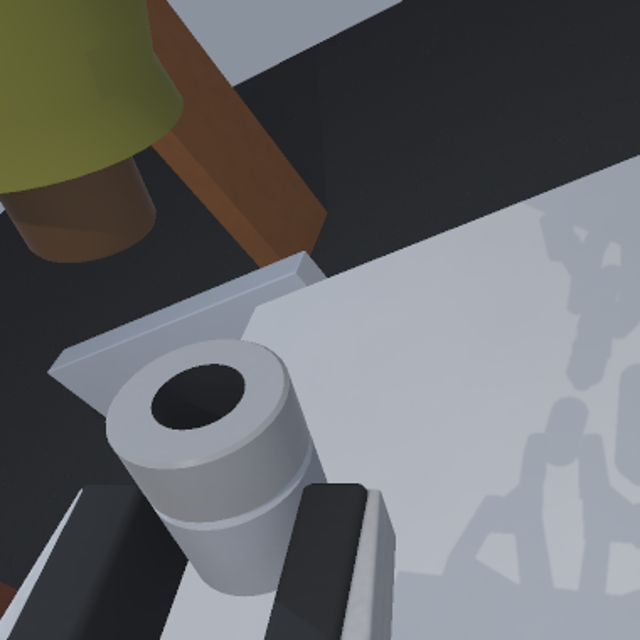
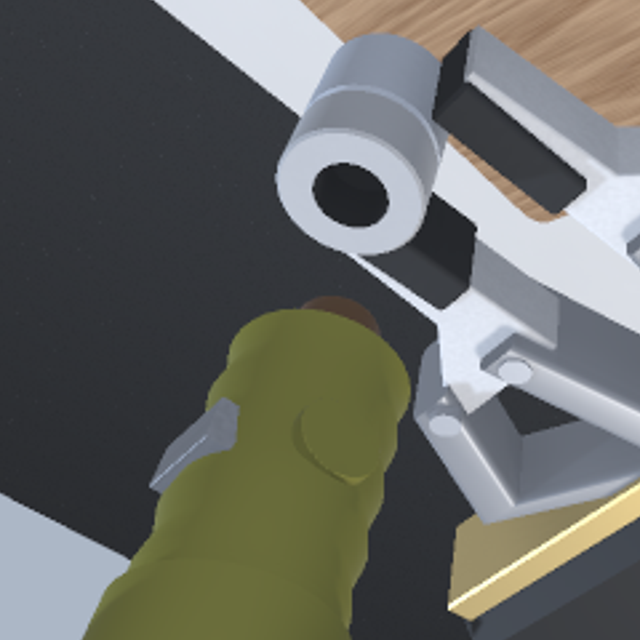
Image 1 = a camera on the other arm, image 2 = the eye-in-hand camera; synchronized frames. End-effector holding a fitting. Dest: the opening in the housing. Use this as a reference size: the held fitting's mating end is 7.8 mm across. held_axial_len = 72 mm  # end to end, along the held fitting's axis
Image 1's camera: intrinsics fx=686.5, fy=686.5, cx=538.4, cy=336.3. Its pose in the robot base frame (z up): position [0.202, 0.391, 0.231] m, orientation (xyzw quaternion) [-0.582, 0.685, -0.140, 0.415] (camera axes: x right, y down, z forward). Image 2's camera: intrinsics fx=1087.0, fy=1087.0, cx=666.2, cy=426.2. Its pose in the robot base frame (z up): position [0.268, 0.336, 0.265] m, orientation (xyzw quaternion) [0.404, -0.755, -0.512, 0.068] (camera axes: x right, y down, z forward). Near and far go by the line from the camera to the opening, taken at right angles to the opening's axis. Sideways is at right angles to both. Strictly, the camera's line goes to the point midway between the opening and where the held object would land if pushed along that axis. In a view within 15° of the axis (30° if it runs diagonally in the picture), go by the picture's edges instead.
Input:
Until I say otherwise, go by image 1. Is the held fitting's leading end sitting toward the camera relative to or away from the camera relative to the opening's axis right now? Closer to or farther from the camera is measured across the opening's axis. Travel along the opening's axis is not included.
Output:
toward
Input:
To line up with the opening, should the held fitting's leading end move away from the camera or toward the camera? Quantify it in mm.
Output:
3.2 mm away
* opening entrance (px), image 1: [198, 395]
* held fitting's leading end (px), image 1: [95, 229]
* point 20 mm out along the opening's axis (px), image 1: [104, 206]
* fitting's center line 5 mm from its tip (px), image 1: [60, 163]
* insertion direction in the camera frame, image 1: [0.00, 0.73, 0.68]
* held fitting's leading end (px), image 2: [339, 326]
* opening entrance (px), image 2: [350, 196]
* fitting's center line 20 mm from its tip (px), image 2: [284, 480]
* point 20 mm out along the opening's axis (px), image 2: [304, 311]
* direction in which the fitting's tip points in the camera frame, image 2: [0.01, -0.70, 0.72]
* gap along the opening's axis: 20.2 mm
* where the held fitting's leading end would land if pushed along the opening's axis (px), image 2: [381, 209]
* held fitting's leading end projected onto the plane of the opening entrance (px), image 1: [197, 422]
